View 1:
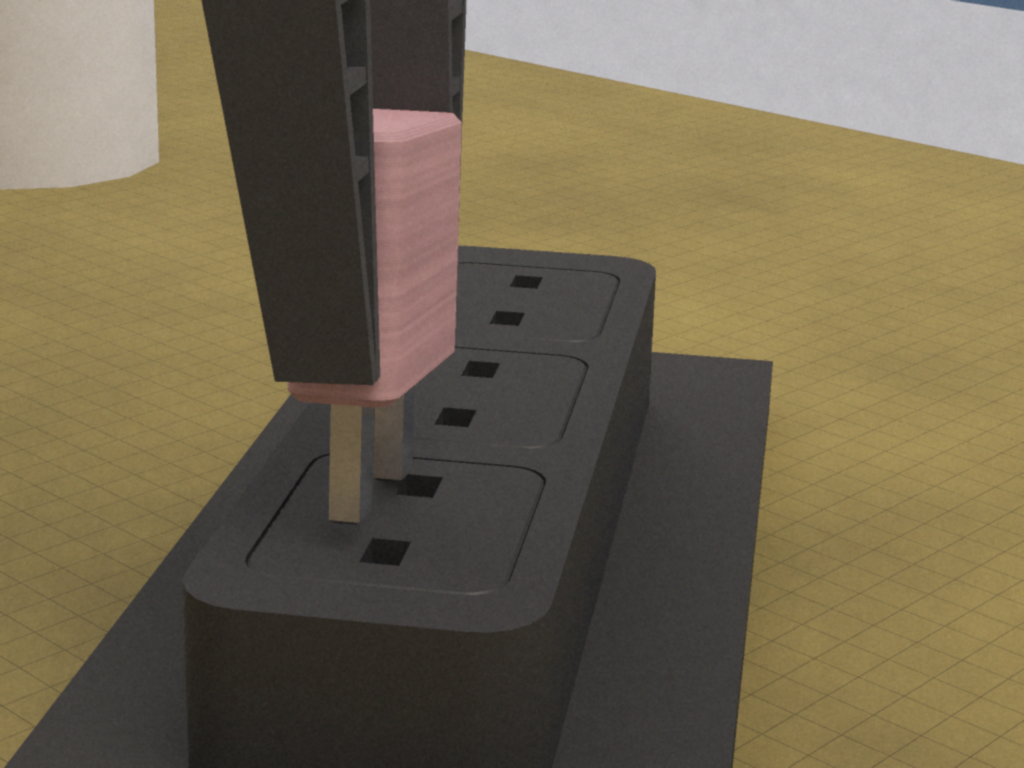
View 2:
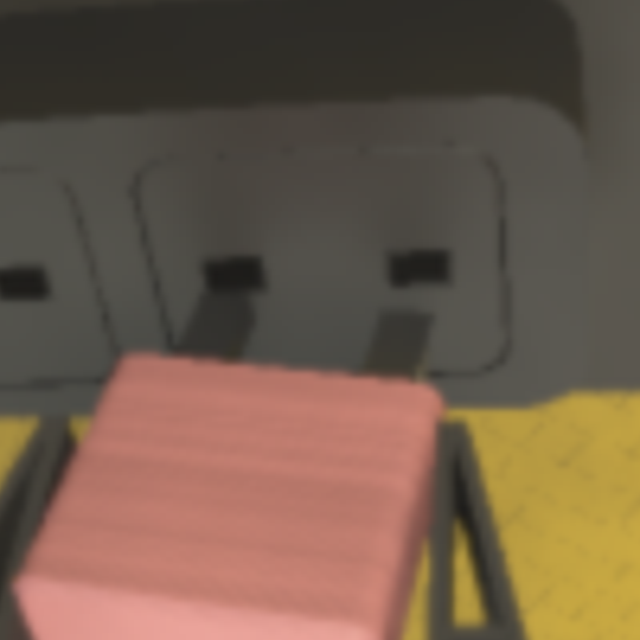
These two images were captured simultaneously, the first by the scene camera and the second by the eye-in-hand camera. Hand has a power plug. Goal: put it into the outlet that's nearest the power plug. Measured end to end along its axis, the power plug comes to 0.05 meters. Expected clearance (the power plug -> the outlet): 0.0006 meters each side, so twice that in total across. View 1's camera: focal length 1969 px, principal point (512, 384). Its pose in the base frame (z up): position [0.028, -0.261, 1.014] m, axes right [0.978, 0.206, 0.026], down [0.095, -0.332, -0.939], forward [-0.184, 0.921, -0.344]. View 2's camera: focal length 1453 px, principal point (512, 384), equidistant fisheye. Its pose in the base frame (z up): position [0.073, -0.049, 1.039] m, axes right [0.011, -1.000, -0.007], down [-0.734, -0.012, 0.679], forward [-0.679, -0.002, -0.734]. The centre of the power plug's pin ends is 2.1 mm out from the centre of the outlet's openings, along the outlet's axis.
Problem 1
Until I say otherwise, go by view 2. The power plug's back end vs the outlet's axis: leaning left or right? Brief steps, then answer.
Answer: Tip at (318, 312)
30 mm back along its center line: (249, 500)
If it were straight, that would be at (288, 500)
The difference has a component of 38.4 px left
At about 9.65 px/mm, that's 38.4 / 9.65 = 4.0 mm
Its back end leans asin(4.0 / 30) = 8° that way, so its tip points right
=> Left
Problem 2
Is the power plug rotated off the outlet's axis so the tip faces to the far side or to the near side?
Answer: Near side
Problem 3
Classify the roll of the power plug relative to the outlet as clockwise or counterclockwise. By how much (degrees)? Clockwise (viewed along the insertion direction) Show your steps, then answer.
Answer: Across its tip, its midline runs from (205, 302) to (436, 323)
Matched to the outlet, that would run from (206, 305) to (436, 320)
So it's rolled about 2° clockwise
=> 2° clockwise
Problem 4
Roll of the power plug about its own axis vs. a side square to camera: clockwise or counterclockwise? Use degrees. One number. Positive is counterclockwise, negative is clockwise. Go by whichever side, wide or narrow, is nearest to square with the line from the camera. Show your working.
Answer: Across its tip, its midline runs from (205, 302) to (436, 323)
Square to the camera, that would run from (206, 270) to (430, 354)
So it's rolled about 20° counterclockwise
=> 20
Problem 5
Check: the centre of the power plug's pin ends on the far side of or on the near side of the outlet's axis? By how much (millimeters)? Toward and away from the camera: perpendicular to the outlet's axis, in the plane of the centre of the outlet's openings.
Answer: 4.6 mm to the far side
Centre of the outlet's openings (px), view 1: (403, 517)
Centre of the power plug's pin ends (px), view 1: (372, 496)
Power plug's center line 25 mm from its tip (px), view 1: (376, 312)
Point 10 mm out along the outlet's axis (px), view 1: (403, 447)
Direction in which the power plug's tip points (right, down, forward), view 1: [-0.04, 0.98, 0.21]
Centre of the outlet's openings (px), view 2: (325, 271)
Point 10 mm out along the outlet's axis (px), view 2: (316, 327)
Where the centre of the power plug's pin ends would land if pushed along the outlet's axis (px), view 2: (320, 301)
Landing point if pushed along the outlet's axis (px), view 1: (372, 511)
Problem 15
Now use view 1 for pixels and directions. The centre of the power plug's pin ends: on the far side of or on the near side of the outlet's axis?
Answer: Far side
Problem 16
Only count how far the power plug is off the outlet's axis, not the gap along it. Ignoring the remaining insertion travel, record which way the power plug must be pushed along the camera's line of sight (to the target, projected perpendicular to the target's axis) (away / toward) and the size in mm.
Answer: Toward, 2.1 mm
